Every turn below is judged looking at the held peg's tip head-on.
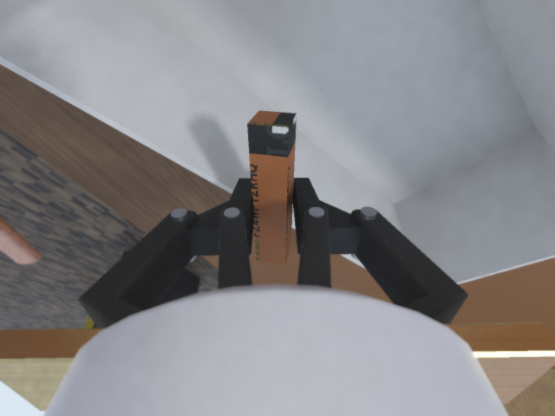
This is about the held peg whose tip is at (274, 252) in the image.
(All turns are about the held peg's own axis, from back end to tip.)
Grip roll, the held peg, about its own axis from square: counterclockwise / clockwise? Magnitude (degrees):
14° counterclockwise
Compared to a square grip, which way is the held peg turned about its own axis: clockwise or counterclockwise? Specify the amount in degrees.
14° counterclockwise
